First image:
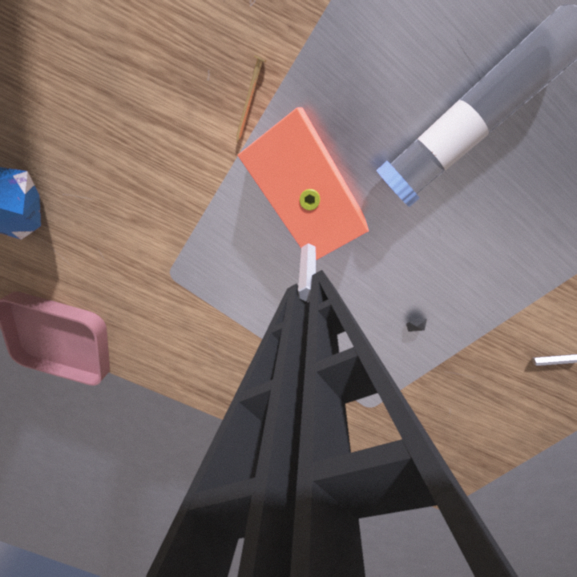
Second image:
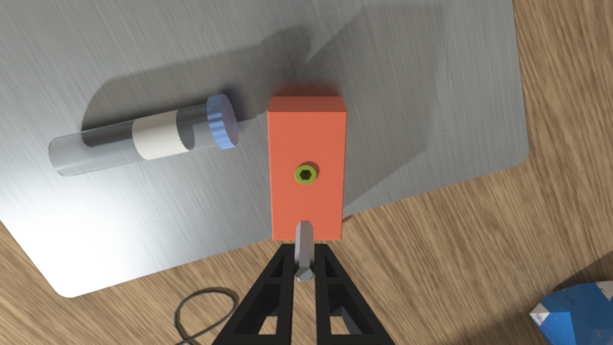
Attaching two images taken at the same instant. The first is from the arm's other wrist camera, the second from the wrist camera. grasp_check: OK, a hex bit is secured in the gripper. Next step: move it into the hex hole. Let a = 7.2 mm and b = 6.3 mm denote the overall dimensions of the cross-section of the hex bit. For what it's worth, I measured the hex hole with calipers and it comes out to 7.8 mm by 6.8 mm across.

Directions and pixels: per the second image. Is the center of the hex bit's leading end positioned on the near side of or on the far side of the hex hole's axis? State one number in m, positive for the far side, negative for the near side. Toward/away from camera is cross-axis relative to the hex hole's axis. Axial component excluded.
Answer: -0.0071

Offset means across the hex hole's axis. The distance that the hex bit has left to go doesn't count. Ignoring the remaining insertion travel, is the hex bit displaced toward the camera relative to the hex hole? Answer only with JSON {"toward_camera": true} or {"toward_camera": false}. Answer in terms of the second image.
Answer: {"toward_camera": true}

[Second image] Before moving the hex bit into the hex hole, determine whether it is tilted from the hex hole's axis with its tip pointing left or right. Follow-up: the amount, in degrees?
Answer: 0 degrees

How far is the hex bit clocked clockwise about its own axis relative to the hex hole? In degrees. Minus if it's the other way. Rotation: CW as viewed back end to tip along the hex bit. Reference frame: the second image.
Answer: 0

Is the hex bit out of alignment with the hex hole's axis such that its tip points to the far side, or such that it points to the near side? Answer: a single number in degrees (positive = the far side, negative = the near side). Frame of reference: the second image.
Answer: 5

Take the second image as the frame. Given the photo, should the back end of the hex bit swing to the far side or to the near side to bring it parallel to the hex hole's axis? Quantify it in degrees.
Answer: far side, 5 degrees
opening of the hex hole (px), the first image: (309, 200)
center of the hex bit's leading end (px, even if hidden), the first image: (308, 250)
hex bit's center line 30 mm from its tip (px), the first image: (307, 286)
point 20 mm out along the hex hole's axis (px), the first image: (307, 208)
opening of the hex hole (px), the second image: (305, 174)
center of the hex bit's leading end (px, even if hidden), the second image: (304, 226)
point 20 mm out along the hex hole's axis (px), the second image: (305, 189)
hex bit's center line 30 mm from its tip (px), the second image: (304, 265)
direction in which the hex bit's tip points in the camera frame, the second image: [0.00, -0.32, 0.95]
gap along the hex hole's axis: 0.0689 m
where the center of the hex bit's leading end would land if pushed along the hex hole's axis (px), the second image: (305, 164)
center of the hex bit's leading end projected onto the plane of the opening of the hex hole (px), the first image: (315, 209)

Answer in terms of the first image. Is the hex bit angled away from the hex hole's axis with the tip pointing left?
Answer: yes

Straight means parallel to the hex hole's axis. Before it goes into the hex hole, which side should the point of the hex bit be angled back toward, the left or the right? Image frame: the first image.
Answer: It should be angled back toward the right.
